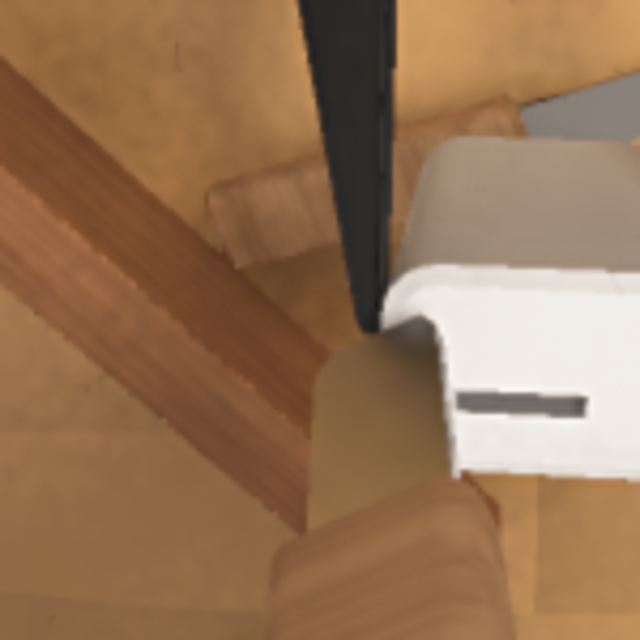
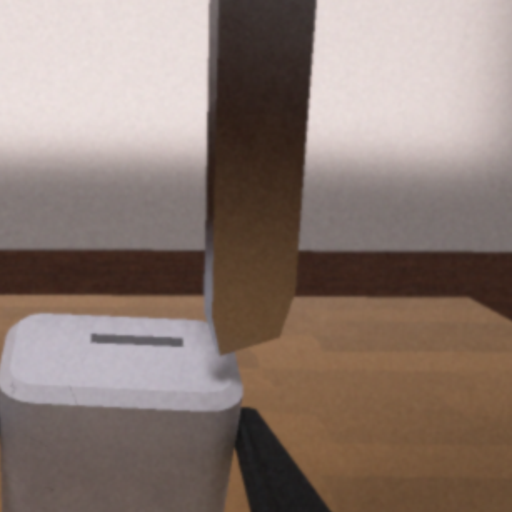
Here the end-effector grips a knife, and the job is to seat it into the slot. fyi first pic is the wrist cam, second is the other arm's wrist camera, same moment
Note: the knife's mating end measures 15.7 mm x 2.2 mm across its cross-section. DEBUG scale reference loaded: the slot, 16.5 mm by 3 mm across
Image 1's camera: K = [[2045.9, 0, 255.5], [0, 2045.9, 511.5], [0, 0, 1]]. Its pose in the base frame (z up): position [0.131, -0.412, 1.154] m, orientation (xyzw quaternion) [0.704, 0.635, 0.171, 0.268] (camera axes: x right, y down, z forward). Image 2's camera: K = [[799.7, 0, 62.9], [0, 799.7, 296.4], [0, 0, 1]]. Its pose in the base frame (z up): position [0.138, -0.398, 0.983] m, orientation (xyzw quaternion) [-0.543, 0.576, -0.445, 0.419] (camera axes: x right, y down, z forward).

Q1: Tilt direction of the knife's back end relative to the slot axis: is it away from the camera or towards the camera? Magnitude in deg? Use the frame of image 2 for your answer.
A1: away, 1.5 degrees
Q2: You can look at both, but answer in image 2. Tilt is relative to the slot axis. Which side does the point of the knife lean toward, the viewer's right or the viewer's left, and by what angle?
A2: The viewer's right, 5.2°
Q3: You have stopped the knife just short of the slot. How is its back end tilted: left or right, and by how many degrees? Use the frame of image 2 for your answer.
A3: Left, 5.2°
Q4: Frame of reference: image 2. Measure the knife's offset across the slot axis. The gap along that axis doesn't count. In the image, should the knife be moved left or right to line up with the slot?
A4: Left
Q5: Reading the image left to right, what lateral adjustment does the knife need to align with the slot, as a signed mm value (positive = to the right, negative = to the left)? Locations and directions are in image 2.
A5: -19 mm
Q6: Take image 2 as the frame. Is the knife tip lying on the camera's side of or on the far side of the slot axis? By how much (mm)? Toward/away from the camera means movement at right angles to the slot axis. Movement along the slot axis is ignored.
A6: camera's side, 7 mm
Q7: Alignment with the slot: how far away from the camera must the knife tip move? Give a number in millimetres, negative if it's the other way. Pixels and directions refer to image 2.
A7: 7
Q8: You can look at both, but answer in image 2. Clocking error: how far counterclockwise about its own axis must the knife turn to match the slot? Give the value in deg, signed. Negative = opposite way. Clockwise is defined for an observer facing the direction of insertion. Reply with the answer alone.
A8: -27.0
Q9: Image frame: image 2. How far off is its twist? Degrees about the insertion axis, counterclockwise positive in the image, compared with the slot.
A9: +27.0
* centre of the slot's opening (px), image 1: (520, 404)
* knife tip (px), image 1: (378, 337)
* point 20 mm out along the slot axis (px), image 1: (518, 458)
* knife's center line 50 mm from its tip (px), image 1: (383, 500)
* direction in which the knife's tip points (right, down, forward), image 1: [0.05, -0.40, 0.92]
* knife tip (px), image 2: (248, 345)
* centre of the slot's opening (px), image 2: (136, 340)
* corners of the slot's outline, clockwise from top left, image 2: (90, 333), (182, 337), (184, 347), (90, 342)
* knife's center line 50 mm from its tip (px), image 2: (262, 25)
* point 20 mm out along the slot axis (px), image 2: (144, 239)
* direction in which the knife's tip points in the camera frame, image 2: [0.07, 0.88, 0.46]
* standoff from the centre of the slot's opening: 6 mm
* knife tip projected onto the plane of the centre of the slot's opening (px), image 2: (243, 376)
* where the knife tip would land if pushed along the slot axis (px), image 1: (382, 322)
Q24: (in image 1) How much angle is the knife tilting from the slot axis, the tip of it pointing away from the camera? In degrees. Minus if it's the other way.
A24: -1.7
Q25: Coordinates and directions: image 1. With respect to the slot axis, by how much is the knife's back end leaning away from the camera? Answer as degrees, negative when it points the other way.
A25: 1.7
